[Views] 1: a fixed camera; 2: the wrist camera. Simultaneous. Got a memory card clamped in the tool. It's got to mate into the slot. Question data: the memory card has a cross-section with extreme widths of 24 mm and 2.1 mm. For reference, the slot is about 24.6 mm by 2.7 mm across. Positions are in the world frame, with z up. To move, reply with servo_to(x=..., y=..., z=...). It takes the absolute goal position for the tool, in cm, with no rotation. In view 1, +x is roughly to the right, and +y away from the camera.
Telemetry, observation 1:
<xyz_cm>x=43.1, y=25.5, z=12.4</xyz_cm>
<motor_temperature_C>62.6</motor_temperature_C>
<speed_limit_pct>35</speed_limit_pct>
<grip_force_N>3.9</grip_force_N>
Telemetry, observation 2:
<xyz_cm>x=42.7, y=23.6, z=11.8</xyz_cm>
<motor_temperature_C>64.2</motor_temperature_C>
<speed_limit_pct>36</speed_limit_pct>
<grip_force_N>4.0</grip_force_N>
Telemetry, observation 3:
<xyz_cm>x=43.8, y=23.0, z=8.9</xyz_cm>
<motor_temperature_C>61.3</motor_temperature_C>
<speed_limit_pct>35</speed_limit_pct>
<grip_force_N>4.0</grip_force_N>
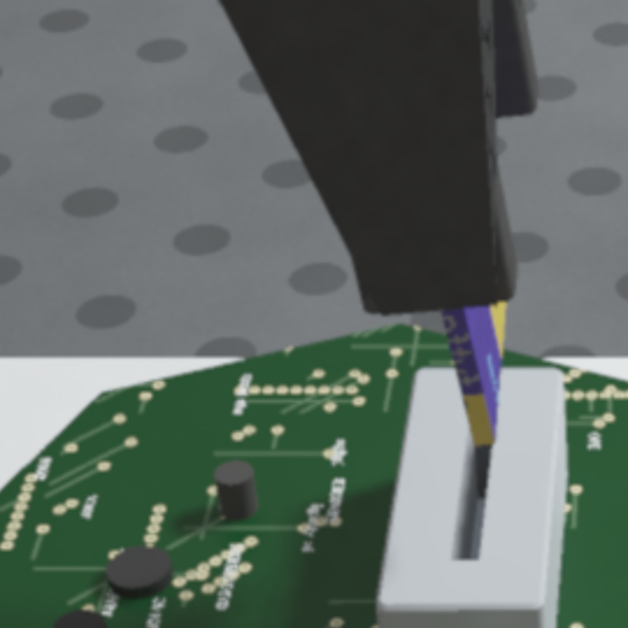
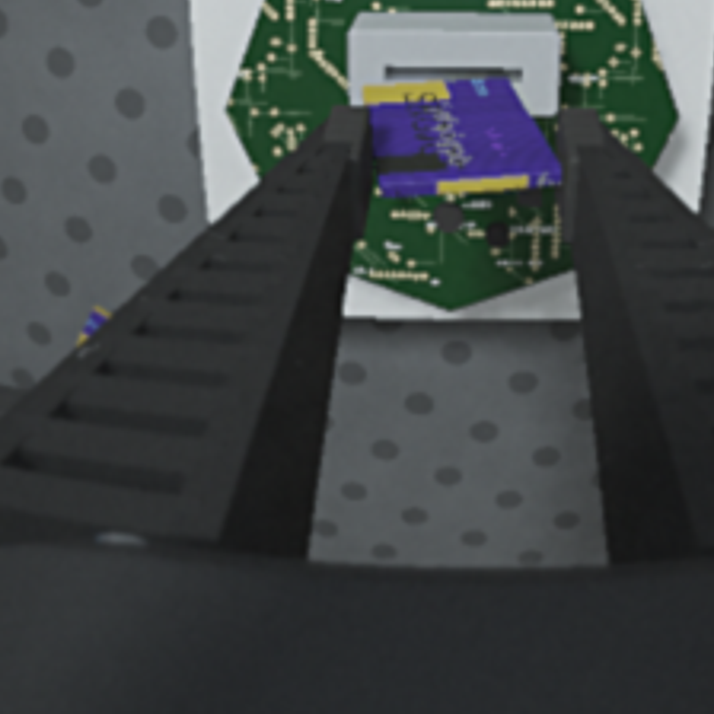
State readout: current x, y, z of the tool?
x=43.8, y=23.0, z=8.9

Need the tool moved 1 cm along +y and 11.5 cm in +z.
servo_to(x=43.8, y=24.0, z=20.4)

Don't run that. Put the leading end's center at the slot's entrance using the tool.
servo_to(x=43.6, y=22.7, z=7.5)

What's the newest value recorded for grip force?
4.0 N
